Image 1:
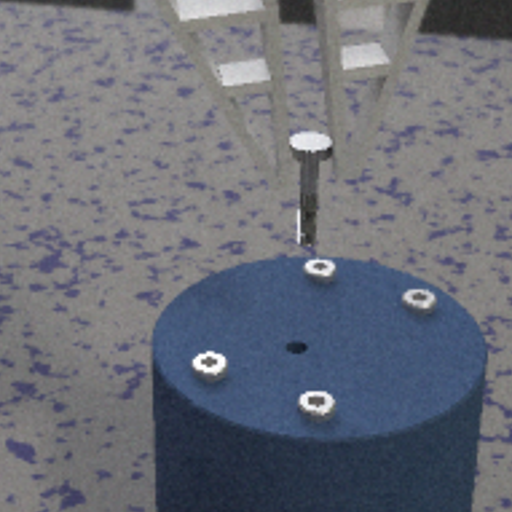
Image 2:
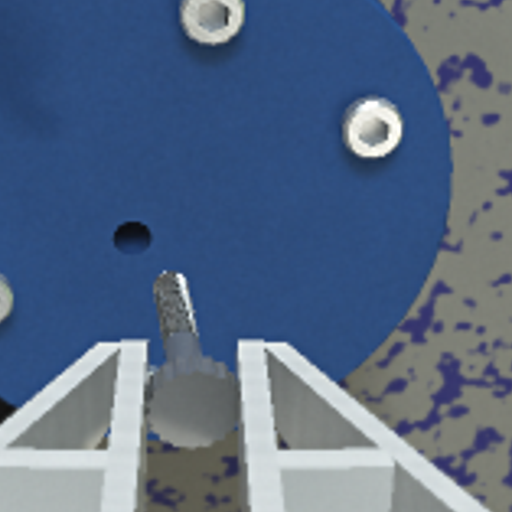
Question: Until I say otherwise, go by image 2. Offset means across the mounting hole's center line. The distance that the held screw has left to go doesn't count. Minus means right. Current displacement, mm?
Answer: -3 mm
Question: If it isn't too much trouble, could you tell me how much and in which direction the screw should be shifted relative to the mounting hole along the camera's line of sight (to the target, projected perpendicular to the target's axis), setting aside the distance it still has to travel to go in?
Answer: 4 mm away from the camera
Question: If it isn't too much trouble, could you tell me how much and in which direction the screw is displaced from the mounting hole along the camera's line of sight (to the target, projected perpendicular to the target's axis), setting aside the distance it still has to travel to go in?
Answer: 4 mm toward the camera
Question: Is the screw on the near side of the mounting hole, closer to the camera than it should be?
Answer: Yes
